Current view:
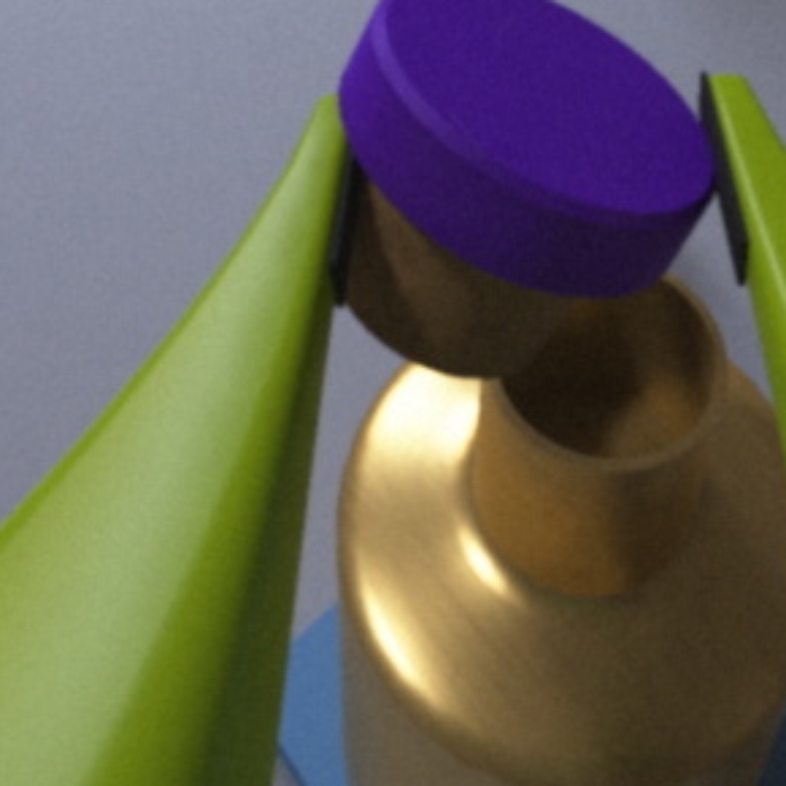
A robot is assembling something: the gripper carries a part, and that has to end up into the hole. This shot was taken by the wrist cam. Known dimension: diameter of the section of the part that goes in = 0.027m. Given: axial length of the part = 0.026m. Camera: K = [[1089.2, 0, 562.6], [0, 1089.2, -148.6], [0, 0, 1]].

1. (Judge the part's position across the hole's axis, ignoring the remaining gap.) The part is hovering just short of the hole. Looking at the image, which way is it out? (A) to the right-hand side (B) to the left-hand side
B
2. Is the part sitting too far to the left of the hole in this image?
Yes
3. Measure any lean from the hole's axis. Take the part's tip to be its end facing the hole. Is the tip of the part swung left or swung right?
It's swung left.
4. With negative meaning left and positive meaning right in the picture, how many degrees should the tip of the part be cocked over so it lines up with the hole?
21°
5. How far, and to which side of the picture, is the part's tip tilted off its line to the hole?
21° to the left
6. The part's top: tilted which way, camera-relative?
Away from the camera.
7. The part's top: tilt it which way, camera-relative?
Toward the camera.
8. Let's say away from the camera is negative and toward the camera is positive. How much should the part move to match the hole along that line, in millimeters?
-11.1 mm
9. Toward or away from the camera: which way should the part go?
Away from the camera
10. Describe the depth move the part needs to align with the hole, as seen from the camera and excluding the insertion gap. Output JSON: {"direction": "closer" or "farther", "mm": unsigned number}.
{"direction": "farther", "mm": 11.1}
